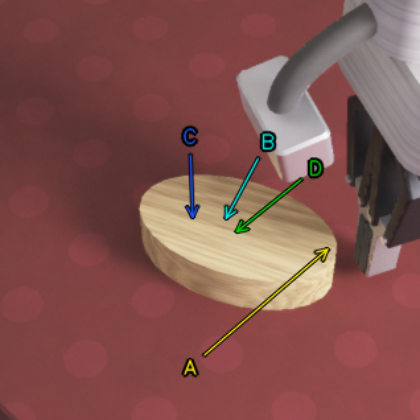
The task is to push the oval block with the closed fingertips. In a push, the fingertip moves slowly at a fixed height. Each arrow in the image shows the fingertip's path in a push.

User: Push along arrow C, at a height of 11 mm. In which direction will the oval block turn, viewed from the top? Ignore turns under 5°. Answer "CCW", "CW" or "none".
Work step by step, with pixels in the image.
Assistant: The push goes from (190, 154) to (192, 217).
In the image, it goes mostly down.
The center of mass is at (236, 241).
The push's line passes left of the center of mass.
Pushing down, left of the center of mass, turns it counterclockwise.
Answer: CCW
